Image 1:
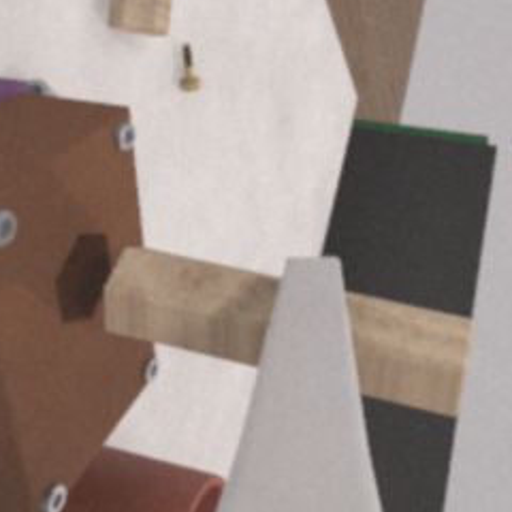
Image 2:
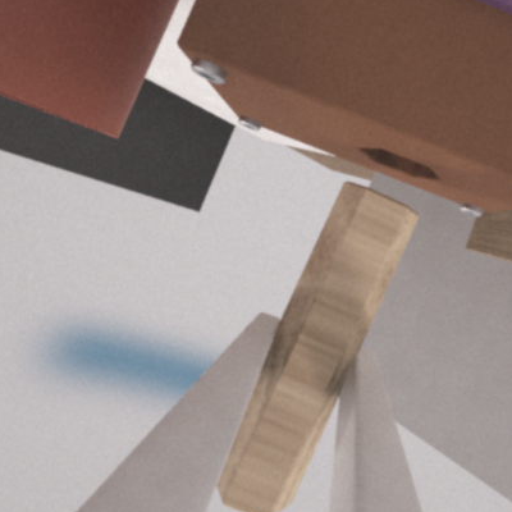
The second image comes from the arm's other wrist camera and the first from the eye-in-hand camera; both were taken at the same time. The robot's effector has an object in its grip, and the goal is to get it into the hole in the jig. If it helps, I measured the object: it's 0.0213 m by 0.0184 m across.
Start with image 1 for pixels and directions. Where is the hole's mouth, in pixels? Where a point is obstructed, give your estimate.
(86, 277)
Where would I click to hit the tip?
(123, 286)
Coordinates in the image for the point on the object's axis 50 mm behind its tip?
(334, 336)
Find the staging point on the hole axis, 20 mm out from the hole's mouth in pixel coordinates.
(164, 293)
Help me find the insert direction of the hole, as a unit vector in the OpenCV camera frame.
[-0.96, -0.13, 0.24]
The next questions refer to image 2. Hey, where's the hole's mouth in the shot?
(399, 164)
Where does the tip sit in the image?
(382, 197)
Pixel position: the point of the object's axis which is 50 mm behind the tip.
(300, 380)
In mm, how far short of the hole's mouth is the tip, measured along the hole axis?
9 mm
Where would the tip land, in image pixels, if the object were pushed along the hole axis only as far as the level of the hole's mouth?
(395, 163)
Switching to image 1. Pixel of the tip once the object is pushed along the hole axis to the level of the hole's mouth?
(87, 279)
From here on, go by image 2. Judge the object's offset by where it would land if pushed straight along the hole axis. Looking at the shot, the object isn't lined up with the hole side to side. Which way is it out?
Left
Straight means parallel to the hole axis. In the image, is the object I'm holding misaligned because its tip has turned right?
Yes
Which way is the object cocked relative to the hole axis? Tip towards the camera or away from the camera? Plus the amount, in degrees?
towards, 1°
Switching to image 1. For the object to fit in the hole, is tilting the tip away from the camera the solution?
Yes
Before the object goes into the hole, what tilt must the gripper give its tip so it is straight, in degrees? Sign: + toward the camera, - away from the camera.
-4°
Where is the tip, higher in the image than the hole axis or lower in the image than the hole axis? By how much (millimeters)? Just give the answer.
0 mm
